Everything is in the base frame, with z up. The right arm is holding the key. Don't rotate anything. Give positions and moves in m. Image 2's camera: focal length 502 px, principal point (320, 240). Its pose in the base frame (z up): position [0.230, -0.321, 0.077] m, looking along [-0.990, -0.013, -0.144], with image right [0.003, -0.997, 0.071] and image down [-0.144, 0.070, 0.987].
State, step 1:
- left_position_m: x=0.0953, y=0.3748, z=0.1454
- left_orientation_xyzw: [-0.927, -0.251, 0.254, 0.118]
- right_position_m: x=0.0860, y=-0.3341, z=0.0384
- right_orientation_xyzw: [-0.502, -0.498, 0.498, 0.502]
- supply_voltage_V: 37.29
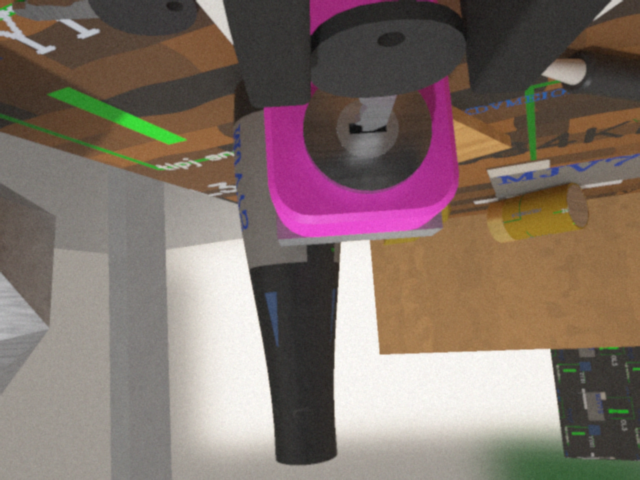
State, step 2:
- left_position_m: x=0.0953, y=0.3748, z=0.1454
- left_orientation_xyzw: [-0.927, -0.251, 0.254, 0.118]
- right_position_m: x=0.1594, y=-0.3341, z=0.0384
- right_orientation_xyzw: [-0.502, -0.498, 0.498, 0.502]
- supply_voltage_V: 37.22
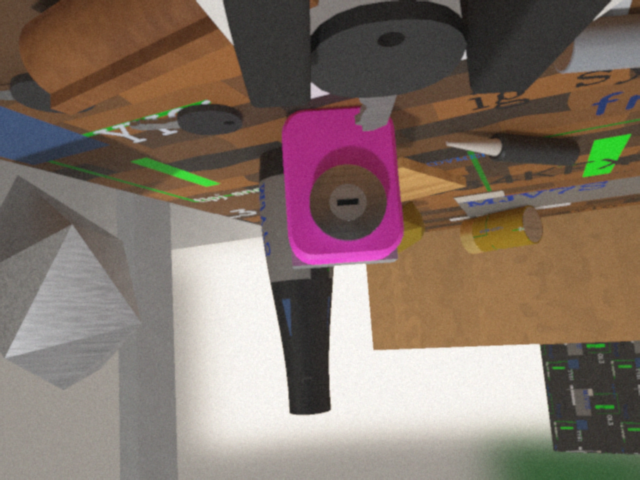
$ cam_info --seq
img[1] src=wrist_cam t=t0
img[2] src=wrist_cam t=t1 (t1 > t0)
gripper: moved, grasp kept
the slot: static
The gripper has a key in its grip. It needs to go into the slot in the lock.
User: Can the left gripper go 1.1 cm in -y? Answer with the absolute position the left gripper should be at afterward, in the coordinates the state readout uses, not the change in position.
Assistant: x=0.0953, y=0.3638, z=0.1454
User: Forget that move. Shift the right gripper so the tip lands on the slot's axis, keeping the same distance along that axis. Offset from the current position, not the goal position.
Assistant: x=0.0000, y=-0.0002, z=-0.0002
